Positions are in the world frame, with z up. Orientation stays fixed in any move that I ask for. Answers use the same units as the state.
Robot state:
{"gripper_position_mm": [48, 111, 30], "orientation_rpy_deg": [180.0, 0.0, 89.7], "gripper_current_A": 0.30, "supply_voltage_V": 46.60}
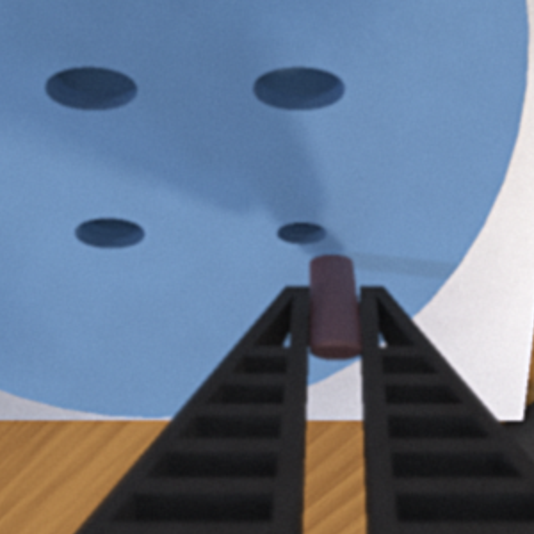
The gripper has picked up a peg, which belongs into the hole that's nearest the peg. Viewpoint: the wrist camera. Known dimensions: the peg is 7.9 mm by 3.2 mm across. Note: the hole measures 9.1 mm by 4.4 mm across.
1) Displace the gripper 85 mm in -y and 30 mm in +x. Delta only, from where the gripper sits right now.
[30, -85, 0]

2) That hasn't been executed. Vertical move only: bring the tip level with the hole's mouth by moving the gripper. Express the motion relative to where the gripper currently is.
[0, 0, -2]
